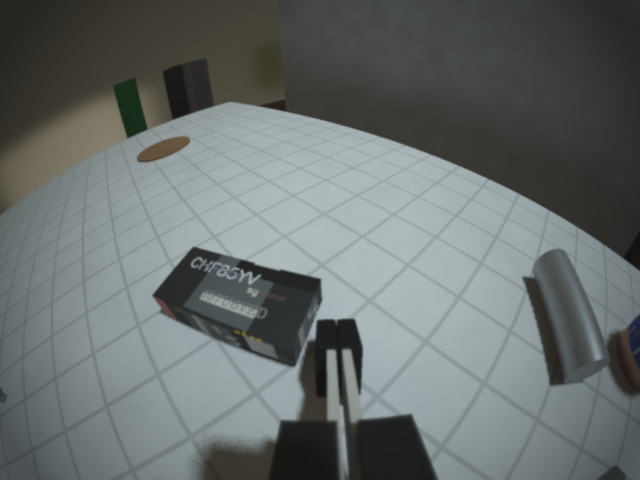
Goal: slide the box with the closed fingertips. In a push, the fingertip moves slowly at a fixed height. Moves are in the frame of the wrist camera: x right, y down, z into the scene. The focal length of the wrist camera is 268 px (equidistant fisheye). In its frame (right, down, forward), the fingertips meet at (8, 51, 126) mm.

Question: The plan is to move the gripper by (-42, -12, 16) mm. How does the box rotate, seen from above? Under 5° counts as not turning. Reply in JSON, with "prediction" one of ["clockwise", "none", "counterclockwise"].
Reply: {"prediction": "none"}
